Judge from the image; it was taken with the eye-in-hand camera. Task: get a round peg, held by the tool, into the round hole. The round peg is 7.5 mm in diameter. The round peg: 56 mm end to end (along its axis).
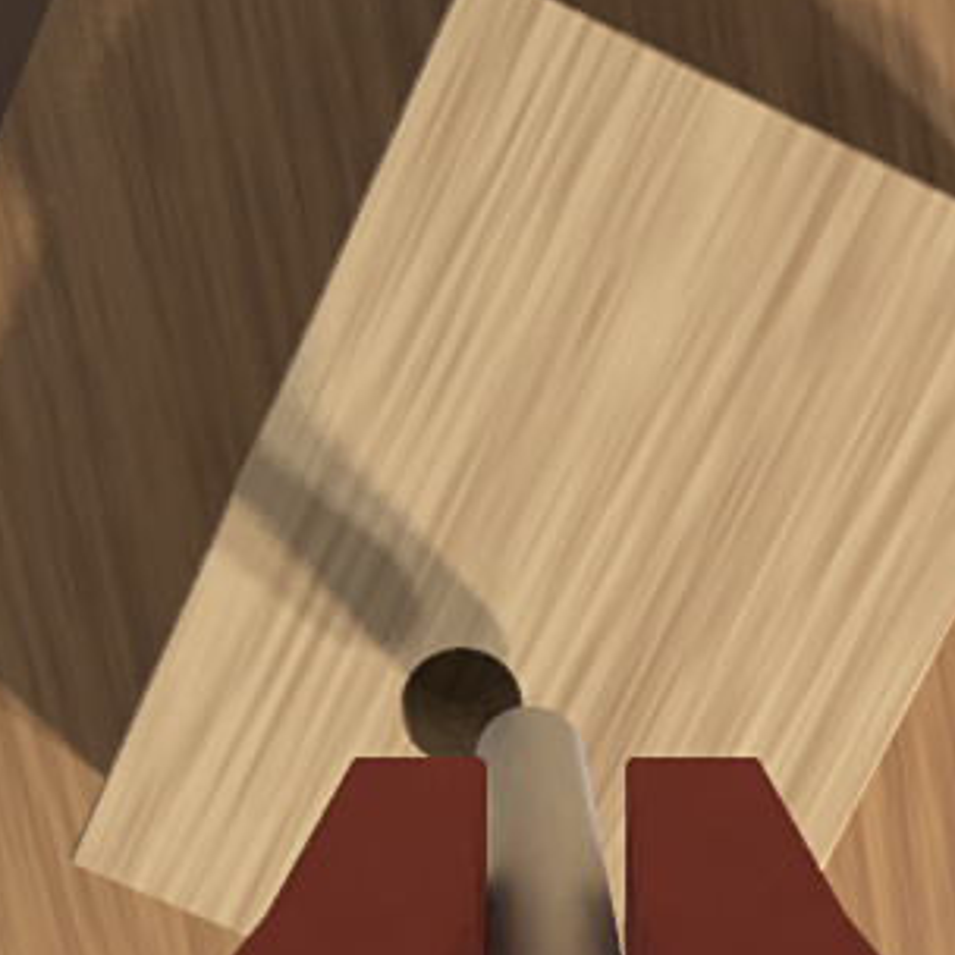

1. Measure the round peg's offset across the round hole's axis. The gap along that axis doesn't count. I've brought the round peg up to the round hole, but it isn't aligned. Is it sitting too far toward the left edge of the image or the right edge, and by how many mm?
The right edge, 4.5 mm
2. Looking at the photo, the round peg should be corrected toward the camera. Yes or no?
Yes
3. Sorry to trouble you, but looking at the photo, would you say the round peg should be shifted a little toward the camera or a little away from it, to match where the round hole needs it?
toward
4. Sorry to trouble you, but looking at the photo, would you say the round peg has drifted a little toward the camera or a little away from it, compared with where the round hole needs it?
away
